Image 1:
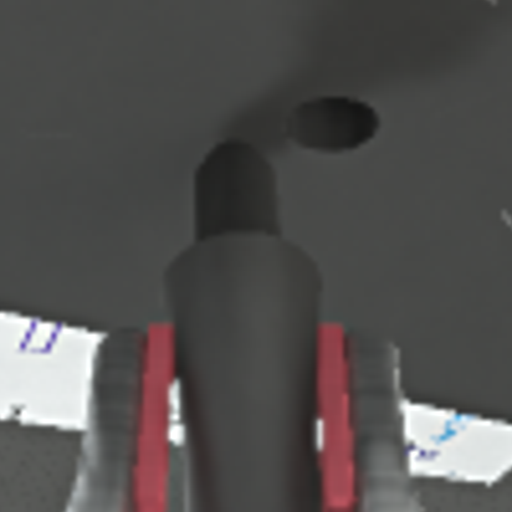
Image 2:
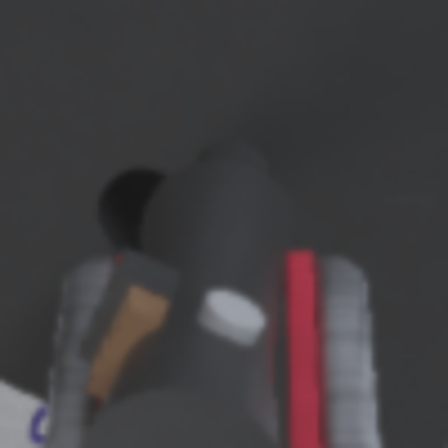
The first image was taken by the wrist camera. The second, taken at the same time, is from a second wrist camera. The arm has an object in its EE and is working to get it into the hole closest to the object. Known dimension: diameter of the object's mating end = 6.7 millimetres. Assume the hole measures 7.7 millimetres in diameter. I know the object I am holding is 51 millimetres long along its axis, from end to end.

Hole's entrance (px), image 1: x=331, y=125
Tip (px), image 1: x=233, y=159
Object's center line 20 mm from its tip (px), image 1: x=244, y=342
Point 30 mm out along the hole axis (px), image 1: x=345, y=467
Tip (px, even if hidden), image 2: x=232, y=167
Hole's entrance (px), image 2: x=141, y=212
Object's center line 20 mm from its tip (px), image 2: x=216, y=263
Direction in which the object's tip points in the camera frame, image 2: [0.04, -0.41, 0.91]
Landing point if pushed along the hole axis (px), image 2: x=232, y=166
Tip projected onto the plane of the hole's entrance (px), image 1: x=233, y=153
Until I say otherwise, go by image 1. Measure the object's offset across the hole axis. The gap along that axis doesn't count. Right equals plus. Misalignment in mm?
-8.0 mm
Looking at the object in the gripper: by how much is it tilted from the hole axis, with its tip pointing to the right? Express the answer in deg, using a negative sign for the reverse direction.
-2.3
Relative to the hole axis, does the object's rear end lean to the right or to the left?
Right
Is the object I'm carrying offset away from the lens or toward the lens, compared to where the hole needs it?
It's offset away from the lens.
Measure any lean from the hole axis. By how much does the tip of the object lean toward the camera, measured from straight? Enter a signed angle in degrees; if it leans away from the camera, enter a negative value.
-13.4°
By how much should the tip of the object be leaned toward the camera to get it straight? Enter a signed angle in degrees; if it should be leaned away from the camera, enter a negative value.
13.4°
